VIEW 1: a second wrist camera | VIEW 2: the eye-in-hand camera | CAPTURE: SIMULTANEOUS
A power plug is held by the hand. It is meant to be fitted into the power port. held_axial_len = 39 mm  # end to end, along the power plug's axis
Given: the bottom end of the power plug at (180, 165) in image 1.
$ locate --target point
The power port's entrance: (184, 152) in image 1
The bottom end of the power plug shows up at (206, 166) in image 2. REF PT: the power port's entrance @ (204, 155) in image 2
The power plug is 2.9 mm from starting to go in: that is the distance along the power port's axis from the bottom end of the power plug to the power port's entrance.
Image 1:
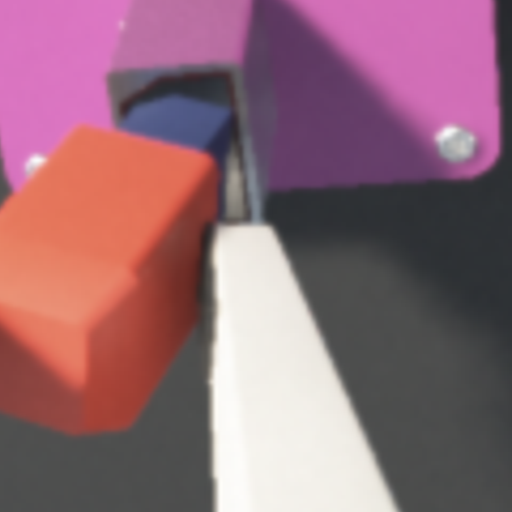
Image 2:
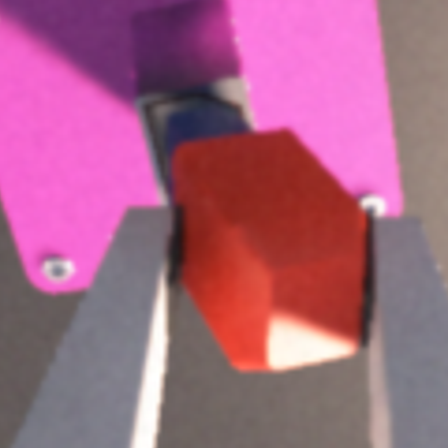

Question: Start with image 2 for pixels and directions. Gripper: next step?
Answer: Tilt the power plug's tail end 16° left and 2° to the far side, pivoting on its tip. Turn it 11° counterclockwise, as seen from its tail end. Then slide it straight in.
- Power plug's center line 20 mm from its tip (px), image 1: (109, 260)
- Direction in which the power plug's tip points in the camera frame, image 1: [0.41, -0.50, 0.76]
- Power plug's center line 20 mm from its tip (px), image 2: (257, 234)
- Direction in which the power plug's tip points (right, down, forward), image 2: [-0.34, -0.49, 0.80]
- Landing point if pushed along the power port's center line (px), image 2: (205, 155)
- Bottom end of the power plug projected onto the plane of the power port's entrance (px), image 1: (183, 152)
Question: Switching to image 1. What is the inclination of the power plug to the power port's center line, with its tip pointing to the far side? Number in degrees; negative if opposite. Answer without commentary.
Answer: -6
